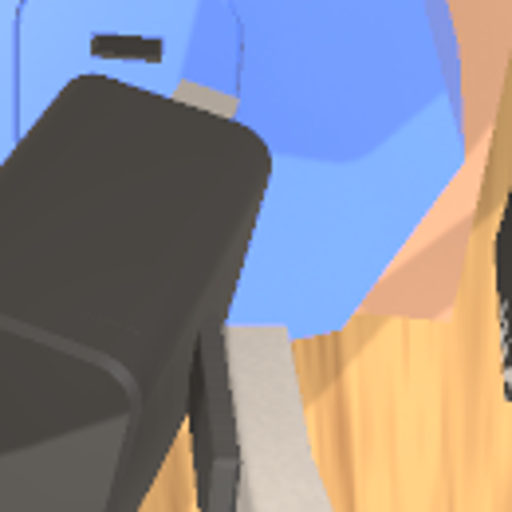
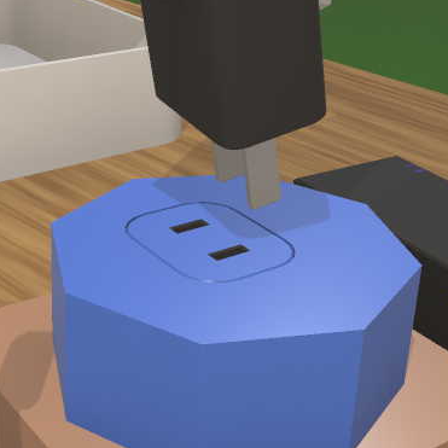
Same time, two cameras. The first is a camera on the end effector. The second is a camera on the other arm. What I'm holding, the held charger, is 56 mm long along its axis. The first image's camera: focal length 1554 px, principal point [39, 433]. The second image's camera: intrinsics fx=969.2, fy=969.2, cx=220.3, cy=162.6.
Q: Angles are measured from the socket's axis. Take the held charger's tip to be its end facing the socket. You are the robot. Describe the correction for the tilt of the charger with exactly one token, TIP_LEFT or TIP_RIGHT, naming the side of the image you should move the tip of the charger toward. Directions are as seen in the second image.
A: TIP_LEFT
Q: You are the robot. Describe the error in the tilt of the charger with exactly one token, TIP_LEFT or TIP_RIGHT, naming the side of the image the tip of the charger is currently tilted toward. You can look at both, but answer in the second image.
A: TIP_RIGHT
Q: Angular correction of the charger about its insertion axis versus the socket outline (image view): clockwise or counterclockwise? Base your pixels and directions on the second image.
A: counterclockwise
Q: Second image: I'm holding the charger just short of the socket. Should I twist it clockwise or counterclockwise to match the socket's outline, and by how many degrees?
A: Counterclockwise, 9 degrees.
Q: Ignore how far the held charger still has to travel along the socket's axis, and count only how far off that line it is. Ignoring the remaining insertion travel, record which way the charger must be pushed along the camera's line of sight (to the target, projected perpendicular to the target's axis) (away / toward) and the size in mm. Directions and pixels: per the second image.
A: Toward, 5.6 mm
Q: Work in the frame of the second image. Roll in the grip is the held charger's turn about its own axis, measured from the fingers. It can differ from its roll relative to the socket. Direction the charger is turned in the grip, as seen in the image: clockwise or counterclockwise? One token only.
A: clockwise
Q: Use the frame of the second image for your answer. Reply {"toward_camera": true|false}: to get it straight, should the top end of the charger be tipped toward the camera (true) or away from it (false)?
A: {"toward_camera": false}
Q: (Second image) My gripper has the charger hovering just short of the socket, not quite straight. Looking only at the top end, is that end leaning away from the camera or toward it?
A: Toward the camera.
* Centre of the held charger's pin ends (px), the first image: [197, 144]
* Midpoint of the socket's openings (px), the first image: [124, 99]
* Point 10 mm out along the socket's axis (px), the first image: [112, 146]
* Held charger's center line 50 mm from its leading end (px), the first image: [16, 431]
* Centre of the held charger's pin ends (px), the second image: [248, 190]
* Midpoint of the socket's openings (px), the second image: [208, 238]
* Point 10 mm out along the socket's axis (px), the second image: [211, 190]
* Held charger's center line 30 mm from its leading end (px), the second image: [230, 45]
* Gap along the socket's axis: 8.0 mm
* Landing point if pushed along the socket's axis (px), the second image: [245, 228]
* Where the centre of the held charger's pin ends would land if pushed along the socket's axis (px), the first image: [204, 106]
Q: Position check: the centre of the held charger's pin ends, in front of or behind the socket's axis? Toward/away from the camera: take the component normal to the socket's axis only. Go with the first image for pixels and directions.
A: In front
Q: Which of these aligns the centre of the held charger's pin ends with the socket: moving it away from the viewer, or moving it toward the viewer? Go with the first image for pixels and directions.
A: Away
